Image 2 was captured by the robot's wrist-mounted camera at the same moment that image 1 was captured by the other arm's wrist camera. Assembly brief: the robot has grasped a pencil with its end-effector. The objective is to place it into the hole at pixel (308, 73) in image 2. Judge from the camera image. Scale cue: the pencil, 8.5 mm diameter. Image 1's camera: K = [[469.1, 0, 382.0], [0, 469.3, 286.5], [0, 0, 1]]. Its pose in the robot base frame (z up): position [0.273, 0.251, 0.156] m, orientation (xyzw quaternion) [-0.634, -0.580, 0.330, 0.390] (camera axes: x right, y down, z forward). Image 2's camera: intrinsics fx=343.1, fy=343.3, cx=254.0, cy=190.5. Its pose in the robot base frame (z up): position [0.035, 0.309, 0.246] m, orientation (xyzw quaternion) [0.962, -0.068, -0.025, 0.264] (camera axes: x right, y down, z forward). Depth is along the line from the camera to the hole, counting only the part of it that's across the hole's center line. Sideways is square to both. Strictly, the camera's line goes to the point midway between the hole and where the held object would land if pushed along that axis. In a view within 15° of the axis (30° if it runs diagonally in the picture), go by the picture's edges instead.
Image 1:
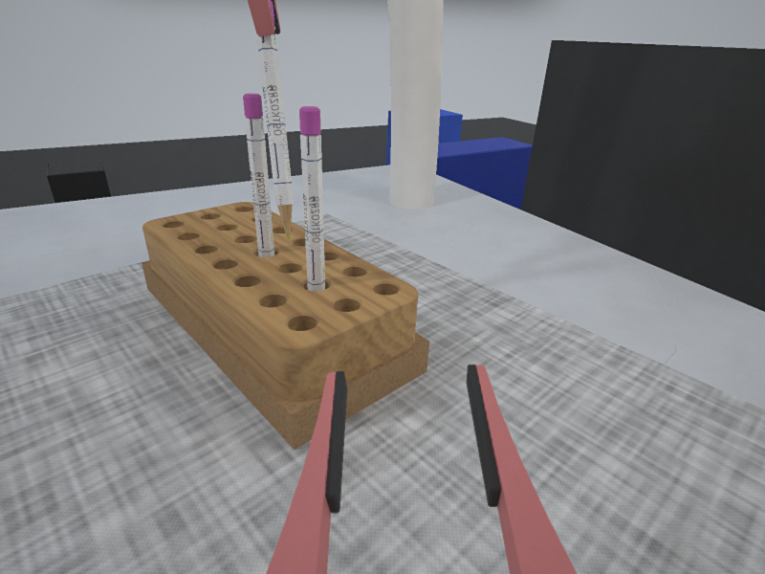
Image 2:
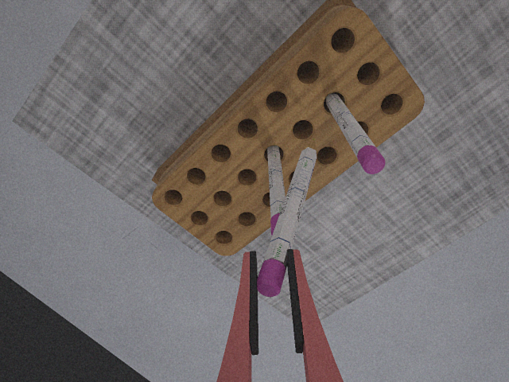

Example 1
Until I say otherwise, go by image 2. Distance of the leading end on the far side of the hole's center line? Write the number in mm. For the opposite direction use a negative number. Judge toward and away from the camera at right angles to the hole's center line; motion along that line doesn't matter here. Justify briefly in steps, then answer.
Image 2: leading end at (314, 138), hole at (308, 73)
Image 1: leading end at (288, 240), hole at (354, 270)
Let g be the gap along the axis, d the offset away from image 2's camera, and s the offset to the right in image 2
s ≈ -11.6 mm
In image 2 it looks 32.0 mm out along the axis: 0.24 g + 0.96 d + 0.11 s = 32.0
In image 1 it looks 14.2 mm out along the axis: 0.89 g - 0.17 d - 0.41 s = 14.2
Solving: g = 16.4 mm, d = 30.6 mm
Answer: 30.6
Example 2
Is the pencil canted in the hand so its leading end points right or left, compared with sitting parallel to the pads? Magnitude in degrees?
16° right
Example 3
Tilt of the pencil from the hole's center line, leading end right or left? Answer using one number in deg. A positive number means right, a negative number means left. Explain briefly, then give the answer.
Leading end at (314, 138)
50 mm back along its center line: (298, 189)
If it were straight, that would be at (329, 181)
The difference has a component of 32.3 px left
At about 2.26 px/mm, that's 32.3 / 2.26 = 14.3 mm
Its tail end leans asin(14.3 / 50) = 17° that way, so its leading end points right
Answer: 17
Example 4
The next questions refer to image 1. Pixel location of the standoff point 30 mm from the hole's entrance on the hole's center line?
(355, 215)
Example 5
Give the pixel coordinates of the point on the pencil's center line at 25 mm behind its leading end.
(283, 189)
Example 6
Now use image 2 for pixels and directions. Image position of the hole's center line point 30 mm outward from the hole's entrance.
(316, 86)
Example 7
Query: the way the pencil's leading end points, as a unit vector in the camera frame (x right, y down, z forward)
[0.28, -0.58, 0.77]
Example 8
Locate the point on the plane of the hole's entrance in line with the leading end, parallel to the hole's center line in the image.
(310, 128)
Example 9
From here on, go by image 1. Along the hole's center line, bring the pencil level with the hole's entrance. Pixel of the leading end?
(290, 270)
